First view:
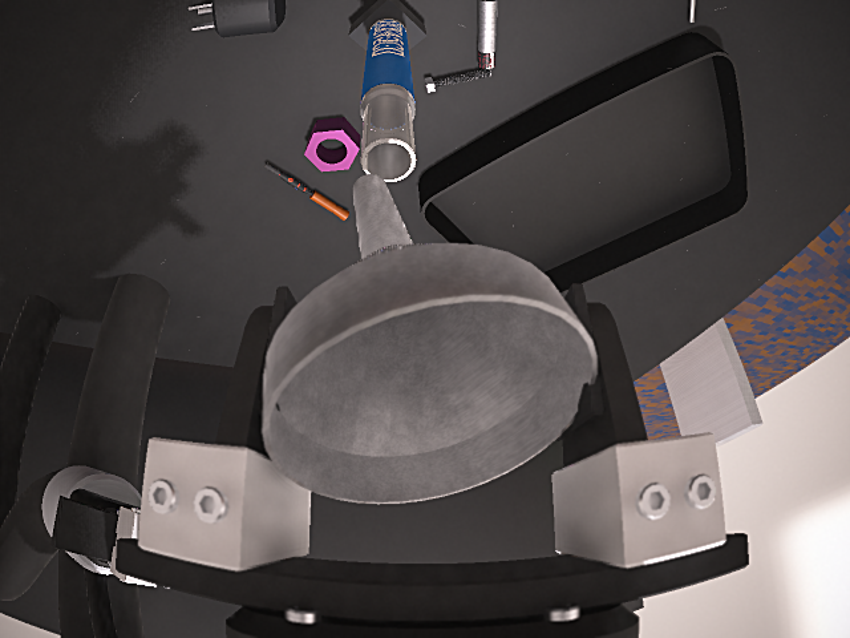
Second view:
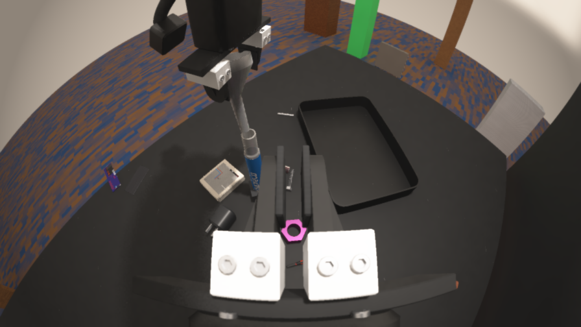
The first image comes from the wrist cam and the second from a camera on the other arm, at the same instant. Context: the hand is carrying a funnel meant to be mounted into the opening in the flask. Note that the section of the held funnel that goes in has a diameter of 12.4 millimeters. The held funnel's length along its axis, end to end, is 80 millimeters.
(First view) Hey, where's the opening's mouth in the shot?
(388, 161)
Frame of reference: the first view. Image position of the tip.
(369, 189)
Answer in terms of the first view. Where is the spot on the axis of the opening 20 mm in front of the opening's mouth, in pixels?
(389, 204)
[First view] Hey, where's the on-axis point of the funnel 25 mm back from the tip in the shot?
(381, 232)
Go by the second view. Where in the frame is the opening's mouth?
(248, 133)
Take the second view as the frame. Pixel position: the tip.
(245, 130)
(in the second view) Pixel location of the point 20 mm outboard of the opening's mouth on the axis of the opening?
(245, 121)
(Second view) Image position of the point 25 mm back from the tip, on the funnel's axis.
(239, 109)
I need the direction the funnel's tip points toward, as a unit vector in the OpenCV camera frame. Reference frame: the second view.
[0.14, 0.75, 0.65]
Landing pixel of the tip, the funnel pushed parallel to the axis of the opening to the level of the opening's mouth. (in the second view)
(246, 137)
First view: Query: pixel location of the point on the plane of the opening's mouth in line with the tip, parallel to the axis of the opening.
(370, 166)
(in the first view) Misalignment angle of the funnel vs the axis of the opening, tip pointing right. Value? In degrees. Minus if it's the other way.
-7.9
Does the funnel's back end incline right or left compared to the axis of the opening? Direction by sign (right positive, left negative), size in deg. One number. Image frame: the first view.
7.9
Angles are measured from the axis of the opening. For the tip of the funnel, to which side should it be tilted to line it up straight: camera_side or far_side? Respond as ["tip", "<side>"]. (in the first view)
["tip", "camera_side"]
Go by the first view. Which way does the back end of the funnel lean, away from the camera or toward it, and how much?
Toward the camera, 15.1 degrees.
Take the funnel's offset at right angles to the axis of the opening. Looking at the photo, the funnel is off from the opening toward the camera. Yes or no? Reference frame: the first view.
No
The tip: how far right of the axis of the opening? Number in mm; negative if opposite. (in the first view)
-5
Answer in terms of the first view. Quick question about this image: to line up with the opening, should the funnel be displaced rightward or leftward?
It should be displaced rightward.
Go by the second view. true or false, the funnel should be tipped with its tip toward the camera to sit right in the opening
false
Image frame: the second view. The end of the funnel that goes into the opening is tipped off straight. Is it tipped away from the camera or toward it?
toward
